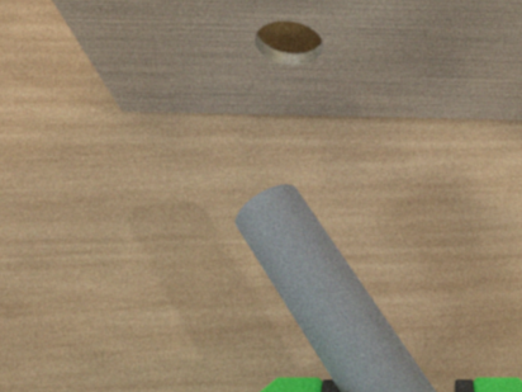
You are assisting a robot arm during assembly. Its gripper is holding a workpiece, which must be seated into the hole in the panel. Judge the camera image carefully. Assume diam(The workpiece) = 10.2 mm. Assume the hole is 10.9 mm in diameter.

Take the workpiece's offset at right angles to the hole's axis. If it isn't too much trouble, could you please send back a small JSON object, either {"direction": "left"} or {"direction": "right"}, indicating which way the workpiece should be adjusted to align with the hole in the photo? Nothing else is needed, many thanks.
{"direction": "right"}
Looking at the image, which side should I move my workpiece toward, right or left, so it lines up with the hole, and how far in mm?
Right, 1.2 mm
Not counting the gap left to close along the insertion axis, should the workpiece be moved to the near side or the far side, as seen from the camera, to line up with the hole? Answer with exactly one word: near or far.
near
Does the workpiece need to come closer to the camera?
Yes.
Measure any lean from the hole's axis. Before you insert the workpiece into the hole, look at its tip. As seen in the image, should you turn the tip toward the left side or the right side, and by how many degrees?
The right side, 33.5 degrees
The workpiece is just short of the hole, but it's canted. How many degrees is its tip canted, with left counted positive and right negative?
+33.5°
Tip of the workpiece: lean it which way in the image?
Right
